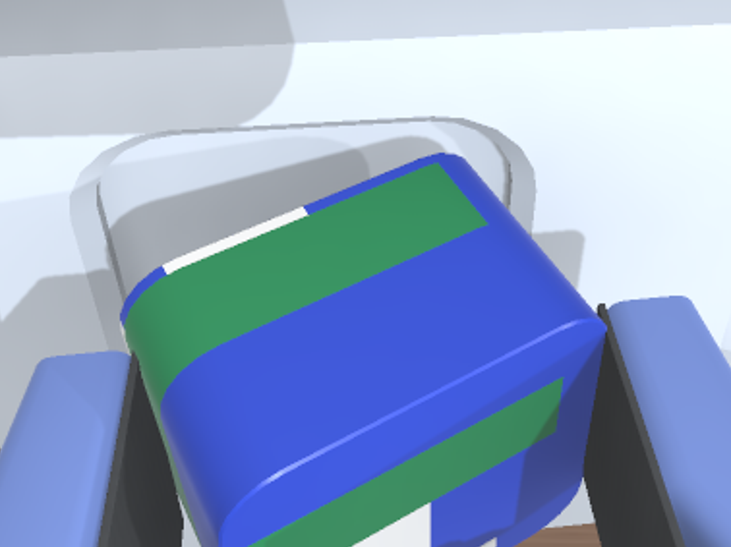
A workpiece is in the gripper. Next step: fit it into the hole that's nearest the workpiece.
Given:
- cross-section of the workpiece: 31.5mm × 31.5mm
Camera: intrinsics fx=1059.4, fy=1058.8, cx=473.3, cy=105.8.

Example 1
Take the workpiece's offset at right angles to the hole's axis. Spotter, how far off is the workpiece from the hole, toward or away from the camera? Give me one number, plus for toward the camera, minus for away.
+4 mm

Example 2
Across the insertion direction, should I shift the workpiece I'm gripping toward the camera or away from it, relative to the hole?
I should shift it away from the camera.

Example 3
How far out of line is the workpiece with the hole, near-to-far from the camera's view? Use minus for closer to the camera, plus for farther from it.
-4 mm

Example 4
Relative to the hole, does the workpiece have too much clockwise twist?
No.

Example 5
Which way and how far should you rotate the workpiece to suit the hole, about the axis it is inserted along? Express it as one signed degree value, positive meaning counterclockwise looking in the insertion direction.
-2°

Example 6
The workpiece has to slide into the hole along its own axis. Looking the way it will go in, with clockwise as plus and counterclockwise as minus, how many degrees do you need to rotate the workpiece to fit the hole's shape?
+2°

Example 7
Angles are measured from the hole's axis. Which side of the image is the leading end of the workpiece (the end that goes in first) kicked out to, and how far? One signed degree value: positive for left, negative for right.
24°
